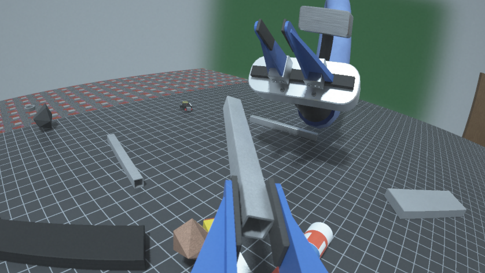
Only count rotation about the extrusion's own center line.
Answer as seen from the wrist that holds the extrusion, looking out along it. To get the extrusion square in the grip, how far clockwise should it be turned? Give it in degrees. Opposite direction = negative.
-13
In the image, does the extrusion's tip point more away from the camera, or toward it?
away
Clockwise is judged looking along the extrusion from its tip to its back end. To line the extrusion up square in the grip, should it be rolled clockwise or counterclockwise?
clockwise
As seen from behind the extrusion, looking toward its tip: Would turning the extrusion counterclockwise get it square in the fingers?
yes
